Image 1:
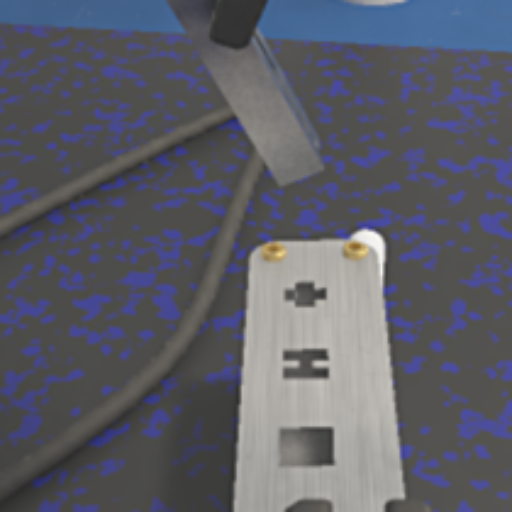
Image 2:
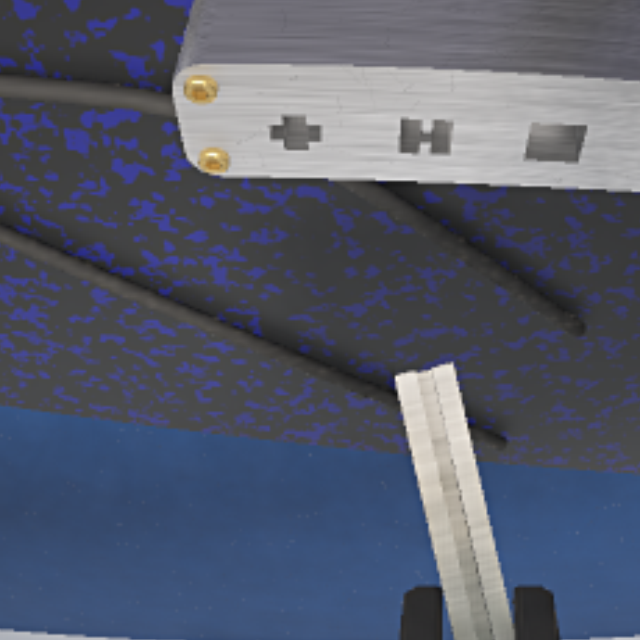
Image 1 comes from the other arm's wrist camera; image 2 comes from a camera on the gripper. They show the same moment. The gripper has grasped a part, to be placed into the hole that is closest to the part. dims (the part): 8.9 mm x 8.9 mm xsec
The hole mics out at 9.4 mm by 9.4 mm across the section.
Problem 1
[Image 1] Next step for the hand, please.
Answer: Tilt the part's tail end 21° to the right and 15° further from the camera, pivoting on its tip. Roll it 4° clockwise, as seen from its tail end. Then slide it straight in.

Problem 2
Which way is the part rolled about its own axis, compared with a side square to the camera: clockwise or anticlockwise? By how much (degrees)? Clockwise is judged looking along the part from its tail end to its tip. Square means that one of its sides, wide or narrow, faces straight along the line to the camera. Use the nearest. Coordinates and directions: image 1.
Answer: 14° clockwise
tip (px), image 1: (300, 162)
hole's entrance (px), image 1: (305, 363)
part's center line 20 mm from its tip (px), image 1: (256, 87)
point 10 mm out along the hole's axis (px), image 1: (304, 325)
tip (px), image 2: (422, 371)
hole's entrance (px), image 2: (425, 137)
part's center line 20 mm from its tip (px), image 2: (451, 499)
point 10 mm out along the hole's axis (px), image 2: (425, 179)
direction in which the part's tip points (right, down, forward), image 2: [-0.22, -0.96, 0.15]
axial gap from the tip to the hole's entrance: 47.6 mm
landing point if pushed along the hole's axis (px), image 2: (424, 137)
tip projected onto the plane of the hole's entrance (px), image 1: (305, 363)
